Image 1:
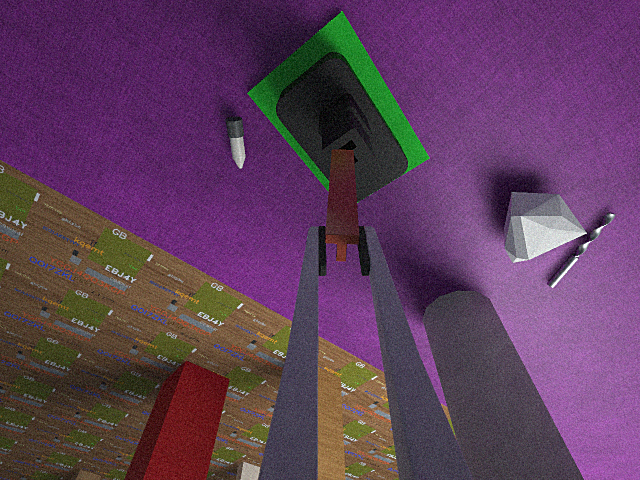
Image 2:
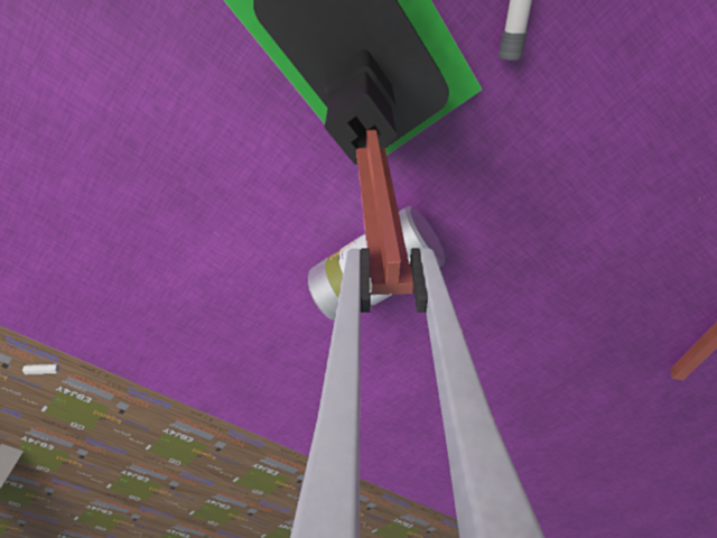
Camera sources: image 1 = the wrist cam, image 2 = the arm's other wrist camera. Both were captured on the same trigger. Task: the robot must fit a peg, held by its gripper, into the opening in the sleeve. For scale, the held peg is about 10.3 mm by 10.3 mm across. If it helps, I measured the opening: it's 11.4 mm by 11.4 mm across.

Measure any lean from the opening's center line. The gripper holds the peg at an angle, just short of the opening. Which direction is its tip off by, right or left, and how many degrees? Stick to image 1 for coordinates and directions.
Right, 2 degrees

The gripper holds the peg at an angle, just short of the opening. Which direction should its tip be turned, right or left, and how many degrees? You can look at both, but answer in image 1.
Left, 2 degrees

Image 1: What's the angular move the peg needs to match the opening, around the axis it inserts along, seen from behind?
37 degrees counterclockwise

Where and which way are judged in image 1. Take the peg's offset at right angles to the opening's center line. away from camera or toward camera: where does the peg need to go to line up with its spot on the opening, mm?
away from camera, 1.8 mm

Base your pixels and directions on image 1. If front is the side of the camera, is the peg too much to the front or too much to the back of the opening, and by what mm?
Too much to the front, 1.8 mm.

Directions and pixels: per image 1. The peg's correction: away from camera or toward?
Away from the camera.

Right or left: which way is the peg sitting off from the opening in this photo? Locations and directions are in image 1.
left

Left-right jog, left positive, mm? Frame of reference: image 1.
-3.4 mm

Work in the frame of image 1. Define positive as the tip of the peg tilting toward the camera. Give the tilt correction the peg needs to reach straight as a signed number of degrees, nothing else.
3

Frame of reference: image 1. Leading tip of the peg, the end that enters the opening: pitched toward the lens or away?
Away

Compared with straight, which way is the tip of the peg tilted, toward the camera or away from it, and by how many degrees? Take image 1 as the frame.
Away from the camera, 3°
